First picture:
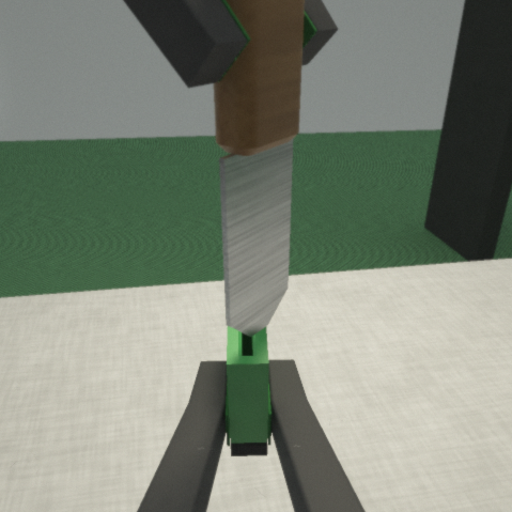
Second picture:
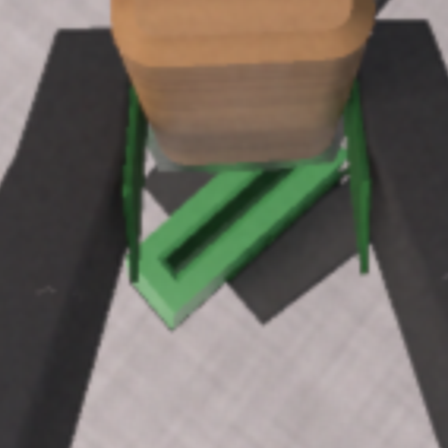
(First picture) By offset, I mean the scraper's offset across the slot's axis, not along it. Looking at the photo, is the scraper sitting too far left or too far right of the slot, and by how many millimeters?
Too far right, 3 mm
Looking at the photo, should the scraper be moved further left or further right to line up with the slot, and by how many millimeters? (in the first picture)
Further left, 3 mm
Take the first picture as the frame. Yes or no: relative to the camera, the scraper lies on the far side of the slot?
No
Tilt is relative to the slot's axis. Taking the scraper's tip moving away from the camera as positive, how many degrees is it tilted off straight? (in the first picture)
-4°
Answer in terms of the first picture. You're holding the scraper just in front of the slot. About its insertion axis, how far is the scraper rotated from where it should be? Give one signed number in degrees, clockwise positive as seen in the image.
+39°
